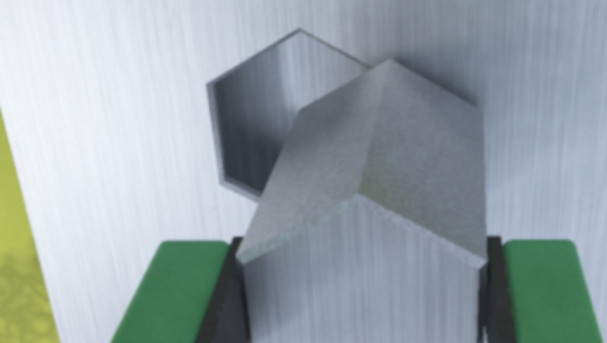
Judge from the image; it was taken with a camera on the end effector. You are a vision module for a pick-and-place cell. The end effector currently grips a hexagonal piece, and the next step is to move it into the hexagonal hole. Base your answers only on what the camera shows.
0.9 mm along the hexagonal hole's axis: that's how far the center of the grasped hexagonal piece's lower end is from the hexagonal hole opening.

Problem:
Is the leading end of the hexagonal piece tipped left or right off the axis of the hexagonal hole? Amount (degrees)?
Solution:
Right, 2.6°

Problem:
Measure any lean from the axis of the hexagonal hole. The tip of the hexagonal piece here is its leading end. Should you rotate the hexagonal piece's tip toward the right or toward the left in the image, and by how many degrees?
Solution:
Toward the left, 2.6°

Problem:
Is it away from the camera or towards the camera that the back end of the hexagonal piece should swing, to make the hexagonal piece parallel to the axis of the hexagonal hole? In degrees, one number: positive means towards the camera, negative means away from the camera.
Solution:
0.6

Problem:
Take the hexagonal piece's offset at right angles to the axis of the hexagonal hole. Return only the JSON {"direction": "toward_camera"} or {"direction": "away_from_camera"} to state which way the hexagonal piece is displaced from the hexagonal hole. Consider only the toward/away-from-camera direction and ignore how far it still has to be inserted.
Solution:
{"direction": "away_from_camera"}

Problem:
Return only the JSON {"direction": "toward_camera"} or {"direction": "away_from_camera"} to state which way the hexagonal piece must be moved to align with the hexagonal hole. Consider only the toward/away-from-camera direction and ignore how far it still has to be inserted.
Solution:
{"direction": "toward_camera"}

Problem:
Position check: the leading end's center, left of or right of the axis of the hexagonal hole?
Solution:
Right
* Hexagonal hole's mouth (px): [307, 135]
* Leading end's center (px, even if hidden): [392, 156]
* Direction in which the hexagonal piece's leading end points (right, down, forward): [0.05, -0.50, 0.86]
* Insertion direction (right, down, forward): [0.01, -0.50, 0.86]
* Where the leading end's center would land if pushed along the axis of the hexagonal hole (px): [392, 154]
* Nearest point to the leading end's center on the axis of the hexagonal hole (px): [306, 137]
